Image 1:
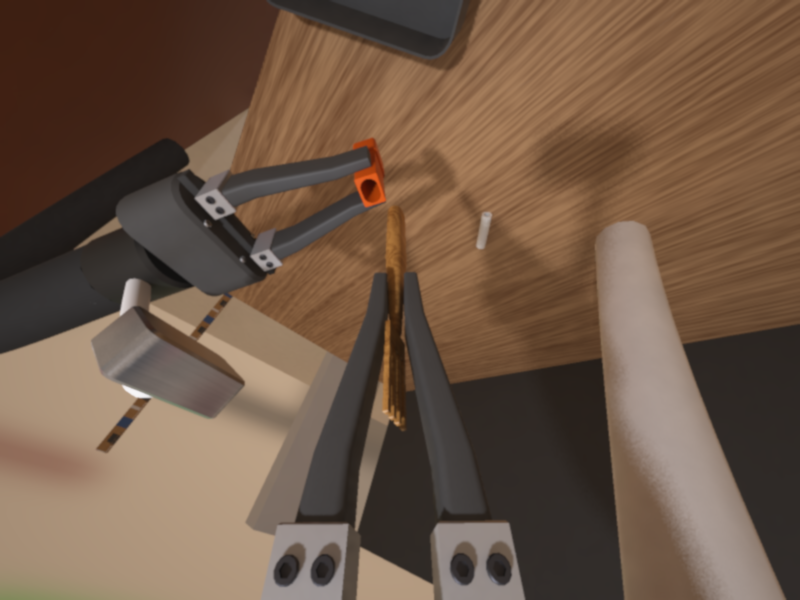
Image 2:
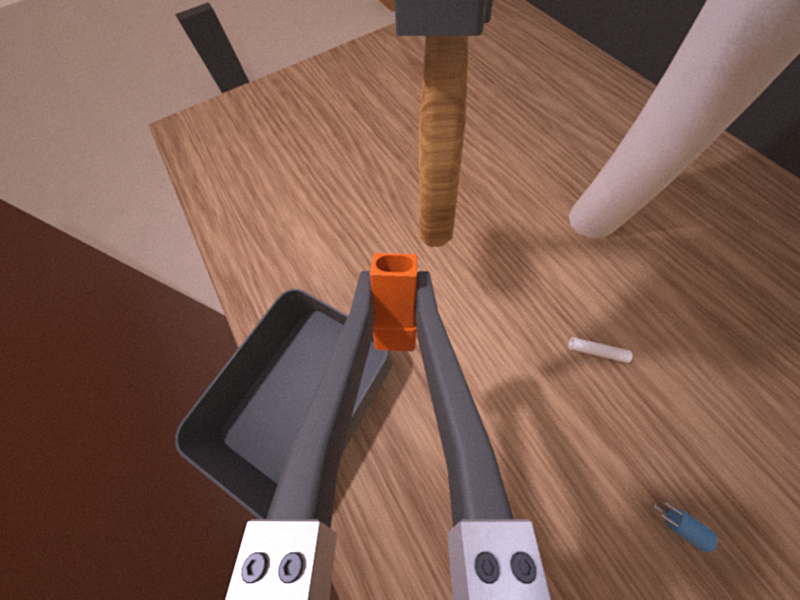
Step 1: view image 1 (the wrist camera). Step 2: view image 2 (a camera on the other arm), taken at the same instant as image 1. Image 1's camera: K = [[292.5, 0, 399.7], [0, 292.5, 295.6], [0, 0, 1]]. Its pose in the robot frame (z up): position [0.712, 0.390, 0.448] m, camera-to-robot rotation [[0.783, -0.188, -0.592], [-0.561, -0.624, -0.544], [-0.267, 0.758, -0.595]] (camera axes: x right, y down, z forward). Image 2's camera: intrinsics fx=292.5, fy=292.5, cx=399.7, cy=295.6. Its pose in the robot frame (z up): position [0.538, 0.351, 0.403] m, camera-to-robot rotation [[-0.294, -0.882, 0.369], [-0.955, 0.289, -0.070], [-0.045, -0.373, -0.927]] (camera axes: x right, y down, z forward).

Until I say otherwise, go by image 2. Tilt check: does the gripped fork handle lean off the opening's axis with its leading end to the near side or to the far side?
Far side

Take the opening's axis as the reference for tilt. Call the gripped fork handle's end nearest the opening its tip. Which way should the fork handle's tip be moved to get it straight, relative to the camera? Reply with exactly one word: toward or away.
toward

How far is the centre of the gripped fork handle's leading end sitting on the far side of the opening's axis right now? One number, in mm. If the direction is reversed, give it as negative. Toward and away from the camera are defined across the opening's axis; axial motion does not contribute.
+11.9

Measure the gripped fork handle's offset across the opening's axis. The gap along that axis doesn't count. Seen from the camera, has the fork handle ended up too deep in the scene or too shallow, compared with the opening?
Too deep

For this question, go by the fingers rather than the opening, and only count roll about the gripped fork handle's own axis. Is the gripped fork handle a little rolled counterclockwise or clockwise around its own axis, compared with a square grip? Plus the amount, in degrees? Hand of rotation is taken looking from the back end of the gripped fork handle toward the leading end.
19.4 degrees counterclockwise

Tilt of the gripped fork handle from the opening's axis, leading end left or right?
Right
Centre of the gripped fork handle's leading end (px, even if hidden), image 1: (396,212)
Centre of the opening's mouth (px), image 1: (370,191)
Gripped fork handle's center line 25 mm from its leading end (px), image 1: (396,233)
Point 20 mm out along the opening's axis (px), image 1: (371,207)
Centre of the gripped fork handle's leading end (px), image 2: (435,242)
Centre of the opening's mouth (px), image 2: (394,263)
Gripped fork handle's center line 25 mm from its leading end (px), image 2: (438,193)
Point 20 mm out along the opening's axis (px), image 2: (393,223)
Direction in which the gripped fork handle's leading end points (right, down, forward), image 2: [0.05, 0.63, 0.78]
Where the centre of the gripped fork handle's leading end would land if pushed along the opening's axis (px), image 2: (435,248)
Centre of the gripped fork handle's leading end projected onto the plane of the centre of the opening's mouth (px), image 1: (396,209)
